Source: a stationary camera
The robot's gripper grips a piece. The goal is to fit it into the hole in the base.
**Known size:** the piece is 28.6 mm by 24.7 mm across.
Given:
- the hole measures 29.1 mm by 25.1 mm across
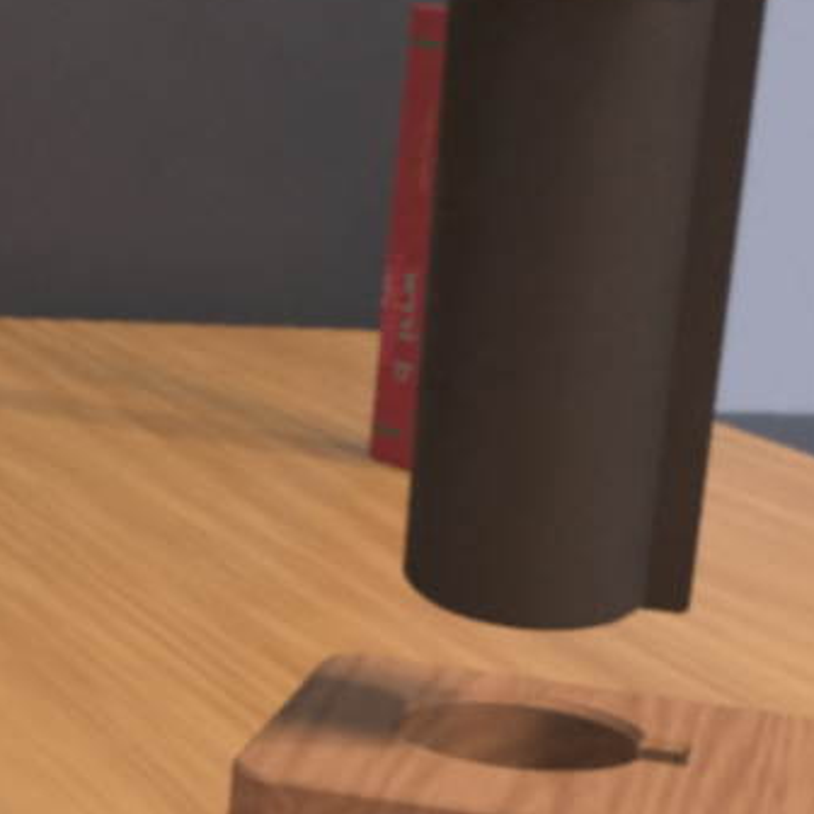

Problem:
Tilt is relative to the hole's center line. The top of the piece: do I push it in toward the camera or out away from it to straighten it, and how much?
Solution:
Out away from the camera, 8 degrees
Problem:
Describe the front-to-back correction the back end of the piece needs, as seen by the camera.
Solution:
Leaning away from the camera
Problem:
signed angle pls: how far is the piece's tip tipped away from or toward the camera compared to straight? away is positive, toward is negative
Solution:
+8°
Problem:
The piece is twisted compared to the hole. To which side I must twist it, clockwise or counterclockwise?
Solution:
Clockwise
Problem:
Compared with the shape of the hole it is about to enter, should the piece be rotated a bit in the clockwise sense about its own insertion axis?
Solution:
Yes
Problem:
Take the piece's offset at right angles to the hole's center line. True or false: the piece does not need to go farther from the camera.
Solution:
False
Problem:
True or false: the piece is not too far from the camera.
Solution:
True
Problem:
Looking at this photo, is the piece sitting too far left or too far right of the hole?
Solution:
It's sitting too far left.
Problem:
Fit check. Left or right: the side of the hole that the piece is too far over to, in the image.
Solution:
Left
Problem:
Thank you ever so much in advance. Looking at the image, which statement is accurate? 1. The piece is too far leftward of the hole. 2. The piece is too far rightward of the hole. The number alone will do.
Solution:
1
